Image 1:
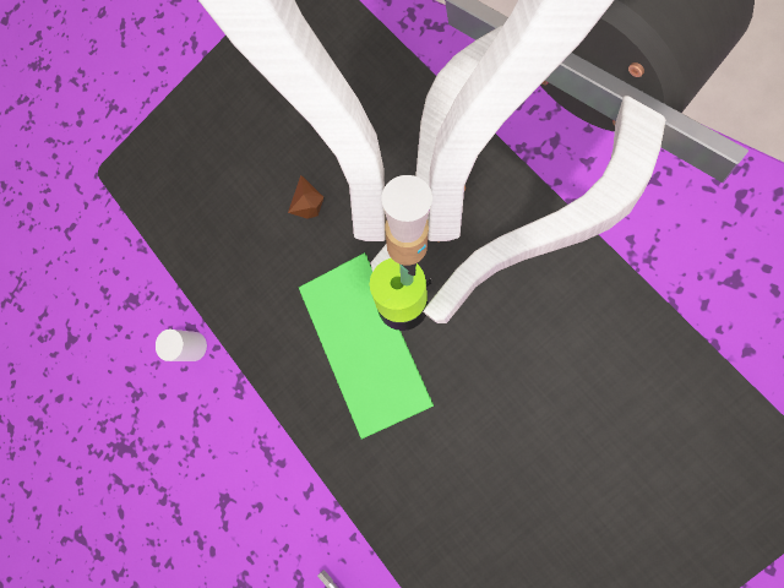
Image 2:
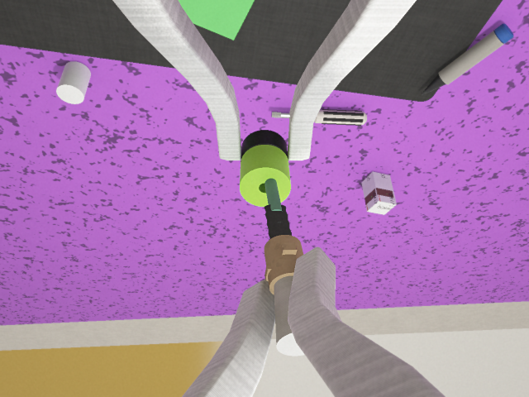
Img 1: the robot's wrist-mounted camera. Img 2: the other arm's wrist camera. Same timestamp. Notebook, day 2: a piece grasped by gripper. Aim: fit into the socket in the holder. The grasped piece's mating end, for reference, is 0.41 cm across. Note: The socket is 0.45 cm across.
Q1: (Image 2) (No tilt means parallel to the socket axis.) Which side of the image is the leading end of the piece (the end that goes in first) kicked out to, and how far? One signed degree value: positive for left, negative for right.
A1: 5°
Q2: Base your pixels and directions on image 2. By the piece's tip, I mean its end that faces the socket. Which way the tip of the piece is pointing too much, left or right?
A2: It points too much to the left.
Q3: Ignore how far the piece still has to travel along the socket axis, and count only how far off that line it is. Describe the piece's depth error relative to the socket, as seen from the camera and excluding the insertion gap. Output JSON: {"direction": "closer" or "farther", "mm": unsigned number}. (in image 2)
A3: {"direction": "closer", "mm": 2.5}
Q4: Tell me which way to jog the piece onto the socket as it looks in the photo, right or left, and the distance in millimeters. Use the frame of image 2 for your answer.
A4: Left, 1.9 millimeters
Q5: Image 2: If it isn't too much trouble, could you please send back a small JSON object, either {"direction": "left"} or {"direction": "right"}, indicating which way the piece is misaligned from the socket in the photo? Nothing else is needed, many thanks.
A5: {"direction": "right"}
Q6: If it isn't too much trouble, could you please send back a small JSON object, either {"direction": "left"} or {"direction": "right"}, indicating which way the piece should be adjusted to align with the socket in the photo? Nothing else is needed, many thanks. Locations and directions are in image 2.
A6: {"direction": "left"}
